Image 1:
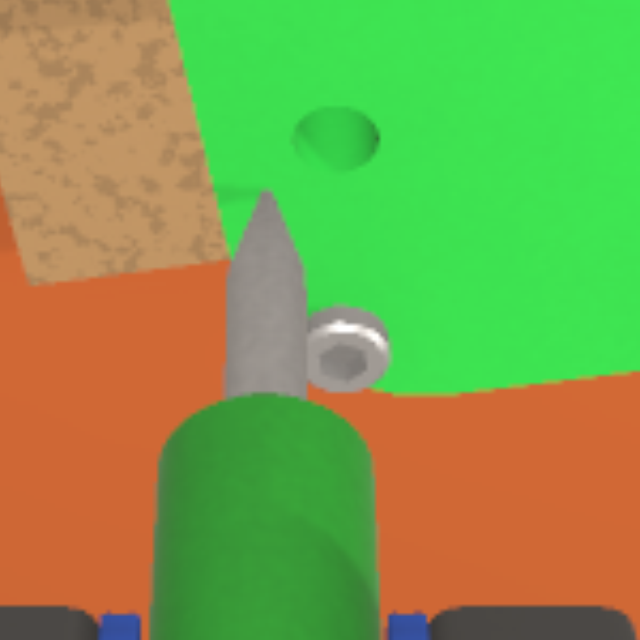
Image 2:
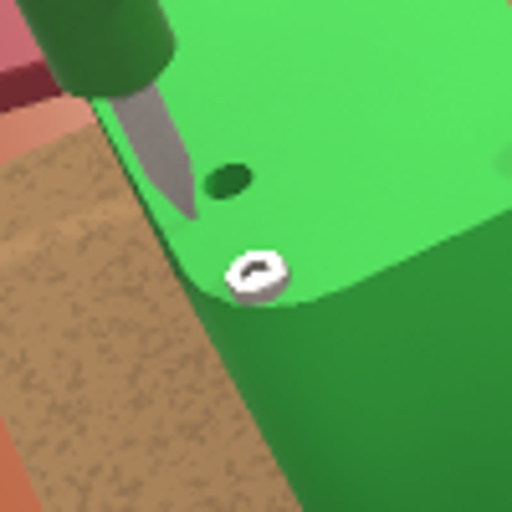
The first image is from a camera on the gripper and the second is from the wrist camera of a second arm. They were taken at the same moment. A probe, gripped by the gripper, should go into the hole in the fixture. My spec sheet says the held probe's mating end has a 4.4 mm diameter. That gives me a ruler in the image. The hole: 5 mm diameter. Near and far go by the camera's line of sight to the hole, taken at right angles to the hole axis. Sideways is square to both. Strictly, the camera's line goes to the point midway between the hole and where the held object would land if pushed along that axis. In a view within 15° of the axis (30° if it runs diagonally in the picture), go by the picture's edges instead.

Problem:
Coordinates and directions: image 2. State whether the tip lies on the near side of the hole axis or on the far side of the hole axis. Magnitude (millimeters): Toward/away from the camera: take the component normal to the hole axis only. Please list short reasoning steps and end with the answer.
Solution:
Image 2: tip at [193, 218], hole at [227, 181]
Image 1: tip at [266, 193], hole at [335, 139]
Let g be the gap along the axis, d the offset away from image 2's camera, and s the offset to the right in image 2
s ≈ -4.4 mm
In image 2 it looks -2.0 mm out along the axis: 0.78 g + 0.63 d + 0.01 s = -2.0
In image 1 it looks 2.9 mm out along the axis: 0.66 g - 0.75 d - 0.06 s = 2.9
Solving: g = 0.2 mm, d = -3.3 mm
Answer: Near side, 3.3 mm

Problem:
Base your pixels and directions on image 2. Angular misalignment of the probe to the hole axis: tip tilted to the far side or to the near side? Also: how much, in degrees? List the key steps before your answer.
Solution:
If it were straight, the probe would be seen about 51° from end-on
It's seen about 51° from end-on
Its tail end leans 51 - 51 = 0°
Answer: 0°
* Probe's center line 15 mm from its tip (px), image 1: [266, 391]
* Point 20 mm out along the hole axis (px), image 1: [344, 408]
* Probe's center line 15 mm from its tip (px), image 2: [137, 102]
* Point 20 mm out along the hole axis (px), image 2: [155, 24]
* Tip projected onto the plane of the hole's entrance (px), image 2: [193, 220]
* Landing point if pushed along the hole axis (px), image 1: [266, 191]

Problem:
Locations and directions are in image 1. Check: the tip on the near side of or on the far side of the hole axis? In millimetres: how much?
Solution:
Far side, 3.8 mm

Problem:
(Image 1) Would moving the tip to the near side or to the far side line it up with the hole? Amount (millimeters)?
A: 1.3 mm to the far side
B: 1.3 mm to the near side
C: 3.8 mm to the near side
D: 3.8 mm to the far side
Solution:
C
